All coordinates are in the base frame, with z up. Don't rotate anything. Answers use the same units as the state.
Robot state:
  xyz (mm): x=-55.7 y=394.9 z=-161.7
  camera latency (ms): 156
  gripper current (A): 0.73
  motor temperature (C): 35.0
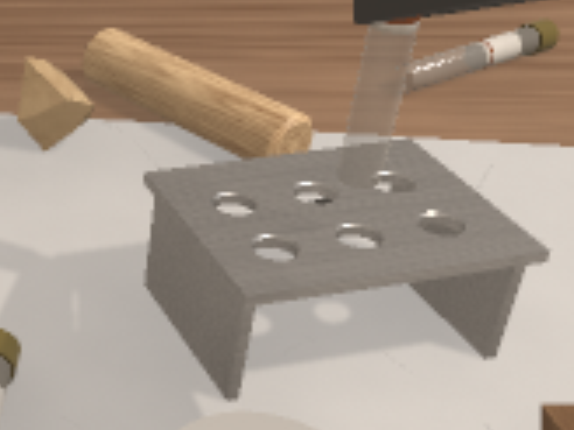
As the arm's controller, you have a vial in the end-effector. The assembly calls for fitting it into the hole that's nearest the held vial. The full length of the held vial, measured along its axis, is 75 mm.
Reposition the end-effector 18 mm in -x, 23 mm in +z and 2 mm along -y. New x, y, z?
x=-73.7 y=392.9 z=-138.7
